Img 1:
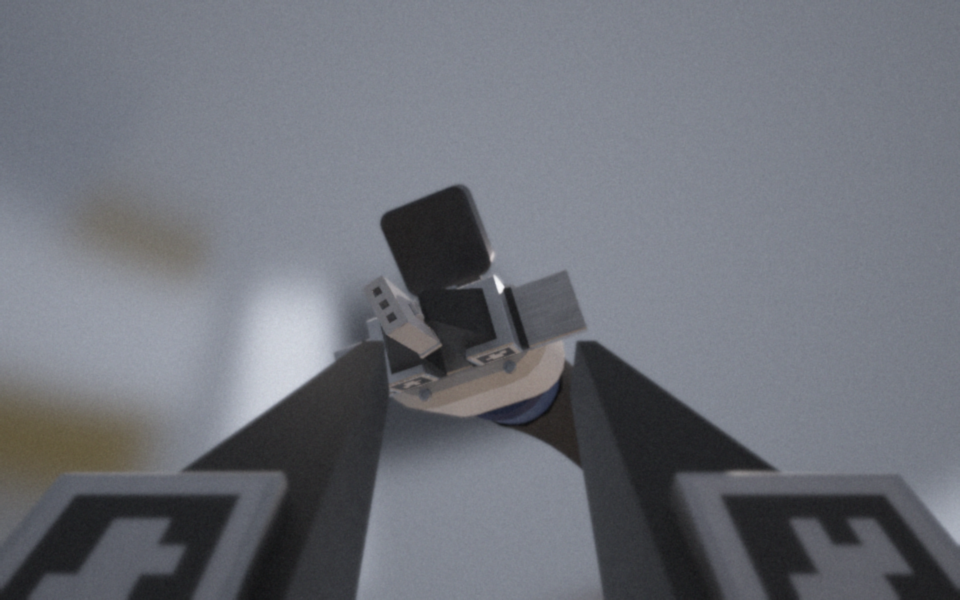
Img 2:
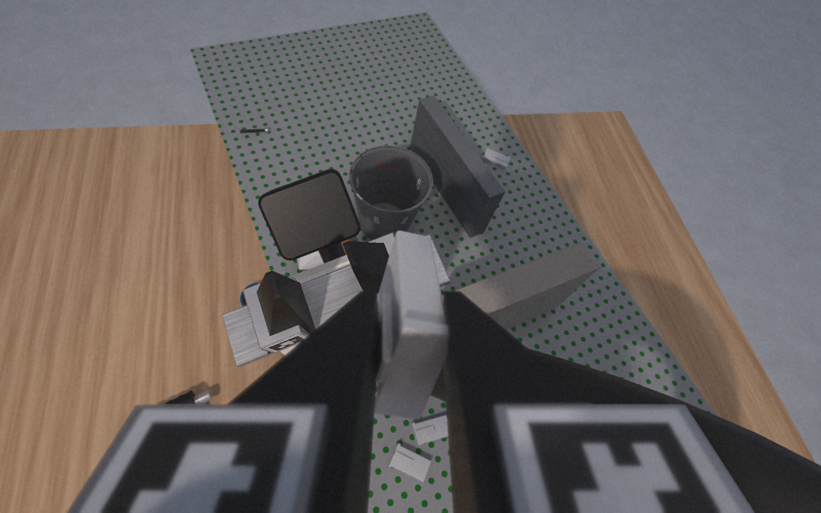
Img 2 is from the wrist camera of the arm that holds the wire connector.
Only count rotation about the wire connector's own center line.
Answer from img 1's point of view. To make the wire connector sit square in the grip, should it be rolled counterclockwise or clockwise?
Clockwise
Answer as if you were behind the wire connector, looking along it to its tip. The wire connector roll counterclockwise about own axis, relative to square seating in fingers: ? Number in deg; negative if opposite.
-15
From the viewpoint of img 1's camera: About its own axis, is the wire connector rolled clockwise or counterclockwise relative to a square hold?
Counterclockwise
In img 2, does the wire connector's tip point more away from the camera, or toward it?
Away
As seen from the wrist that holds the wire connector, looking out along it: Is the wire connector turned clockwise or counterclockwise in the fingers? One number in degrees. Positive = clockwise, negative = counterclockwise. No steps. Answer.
15
